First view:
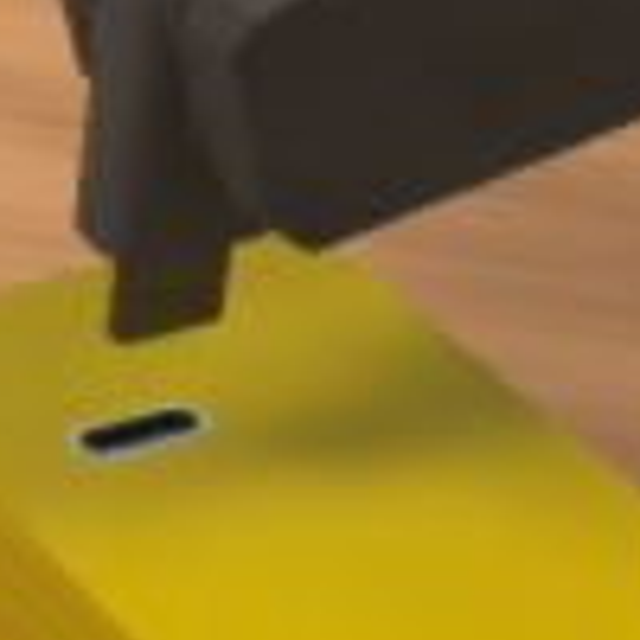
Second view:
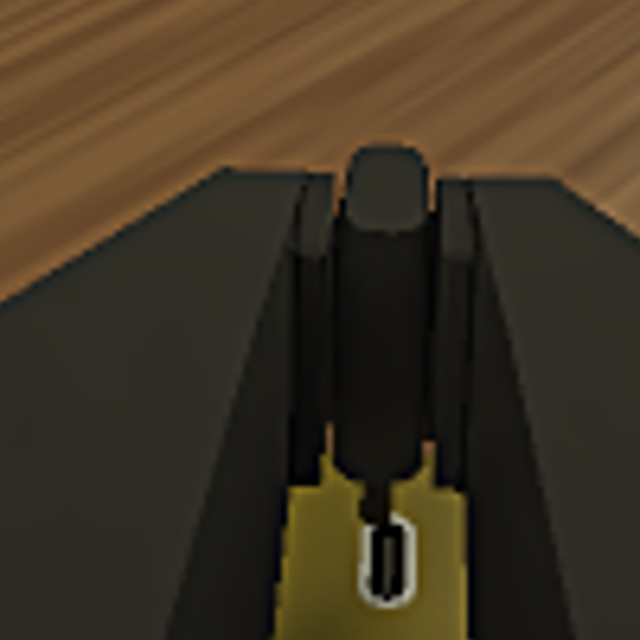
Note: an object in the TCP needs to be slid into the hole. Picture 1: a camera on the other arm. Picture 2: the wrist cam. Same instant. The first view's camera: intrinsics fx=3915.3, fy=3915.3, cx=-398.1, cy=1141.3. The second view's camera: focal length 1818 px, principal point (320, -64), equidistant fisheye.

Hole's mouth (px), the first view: (139, 431)
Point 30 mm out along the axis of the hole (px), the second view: (399, 279)

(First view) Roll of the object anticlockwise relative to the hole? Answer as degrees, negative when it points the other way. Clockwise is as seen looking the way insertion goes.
0

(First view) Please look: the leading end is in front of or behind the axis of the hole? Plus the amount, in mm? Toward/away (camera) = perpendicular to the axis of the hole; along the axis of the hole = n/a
In front, 0.9 mm
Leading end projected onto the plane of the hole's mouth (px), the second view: (374, 560)
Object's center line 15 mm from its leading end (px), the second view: (381, 348)
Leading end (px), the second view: (376, 490)
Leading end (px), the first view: (163, 326)
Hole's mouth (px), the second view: (387, 560)
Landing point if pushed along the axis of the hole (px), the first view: (148, 439)
